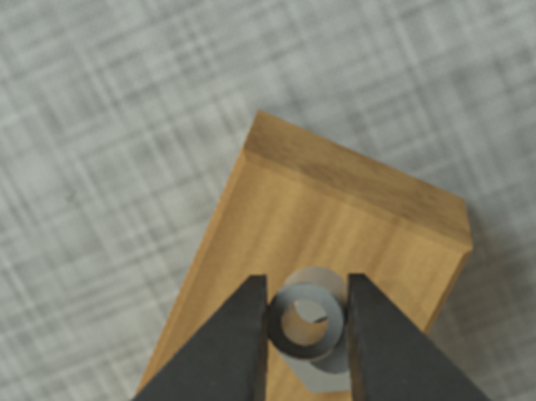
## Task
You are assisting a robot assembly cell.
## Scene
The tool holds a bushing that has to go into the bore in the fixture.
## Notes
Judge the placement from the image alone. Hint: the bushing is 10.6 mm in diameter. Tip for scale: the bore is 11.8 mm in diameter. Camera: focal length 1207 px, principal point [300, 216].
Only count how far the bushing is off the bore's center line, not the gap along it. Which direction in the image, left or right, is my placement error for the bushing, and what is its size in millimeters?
Left, 3.9 mm
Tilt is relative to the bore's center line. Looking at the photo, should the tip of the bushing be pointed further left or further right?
It should be pointed further left.
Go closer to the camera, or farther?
Farther.
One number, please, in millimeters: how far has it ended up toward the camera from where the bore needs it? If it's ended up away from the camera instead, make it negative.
+25.8 mm
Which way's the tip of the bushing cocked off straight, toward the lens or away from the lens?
Away
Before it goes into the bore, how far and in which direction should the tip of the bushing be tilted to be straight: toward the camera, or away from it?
15° toward the camera
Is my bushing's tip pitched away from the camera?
Yes.
